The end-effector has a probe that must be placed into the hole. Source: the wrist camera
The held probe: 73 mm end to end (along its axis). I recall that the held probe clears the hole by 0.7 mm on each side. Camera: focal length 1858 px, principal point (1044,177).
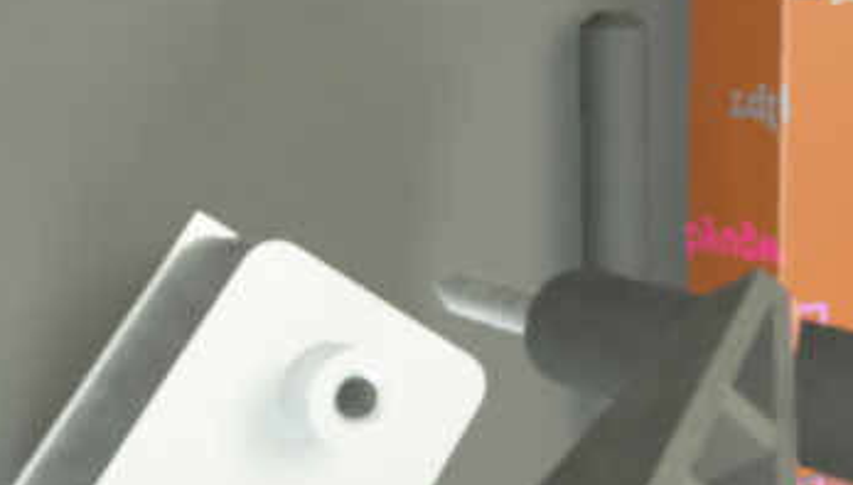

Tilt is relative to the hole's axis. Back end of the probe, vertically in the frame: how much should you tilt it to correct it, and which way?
4°, up

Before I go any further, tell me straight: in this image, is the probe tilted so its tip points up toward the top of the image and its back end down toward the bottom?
Yes

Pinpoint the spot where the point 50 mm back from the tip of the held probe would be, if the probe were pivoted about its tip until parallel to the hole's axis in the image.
(784,335)

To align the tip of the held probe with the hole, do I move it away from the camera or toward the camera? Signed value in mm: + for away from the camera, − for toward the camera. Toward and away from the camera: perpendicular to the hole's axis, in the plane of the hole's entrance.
17.2

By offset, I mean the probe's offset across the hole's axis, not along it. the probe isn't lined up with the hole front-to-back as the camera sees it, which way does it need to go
back, away from the camera

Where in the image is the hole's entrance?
(359,398)

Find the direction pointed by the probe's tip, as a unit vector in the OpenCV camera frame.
[-0.66, -0.08, 0.74]

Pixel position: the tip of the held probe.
(435,285)

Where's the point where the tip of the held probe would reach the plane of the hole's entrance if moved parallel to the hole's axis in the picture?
(233,256)

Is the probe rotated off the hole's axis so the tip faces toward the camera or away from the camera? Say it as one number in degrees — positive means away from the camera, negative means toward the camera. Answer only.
2

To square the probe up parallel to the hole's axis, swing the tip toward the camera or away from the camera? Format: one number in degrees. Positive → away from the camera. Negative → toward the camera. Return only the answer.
-2

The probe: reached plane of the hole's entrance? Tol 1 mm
No
